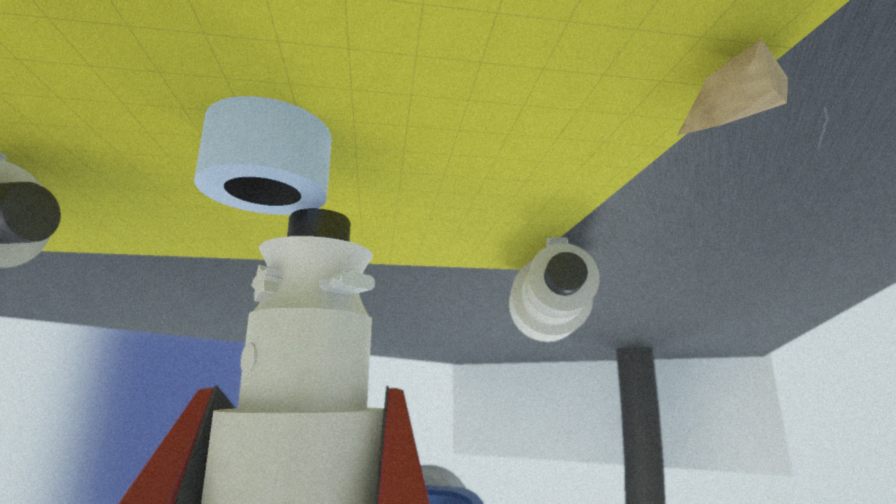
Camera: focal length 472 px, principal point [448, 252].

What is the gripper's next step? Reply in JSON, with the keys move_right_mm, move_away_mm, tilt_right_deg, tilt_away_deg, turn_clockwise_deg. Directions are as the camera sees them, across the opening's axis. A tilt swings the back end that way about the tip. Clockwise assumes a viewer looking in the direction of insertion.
{"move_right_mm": -14.8, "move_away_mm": -4.9, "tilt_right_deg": 0, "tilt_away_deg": 0, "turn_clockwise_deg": 0}

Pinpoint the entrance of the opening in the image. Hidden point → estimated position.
[263, 192]

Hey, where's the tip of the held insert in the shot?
[320, 218]

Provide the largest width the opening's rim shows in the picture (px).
79 px

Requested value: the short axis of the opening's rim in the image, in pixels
27 px

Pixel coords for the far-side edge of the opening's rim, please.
[264, 205]

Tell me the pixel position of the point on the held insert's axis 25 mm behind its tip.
[312, 310]

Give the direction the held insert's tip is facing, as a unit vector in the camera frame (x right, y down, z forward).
[0.00, -0.96, 0.28]

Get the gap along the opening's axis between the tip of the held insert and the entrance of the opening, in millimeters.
3.6 mm

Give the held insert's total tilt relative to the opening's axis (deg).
0°
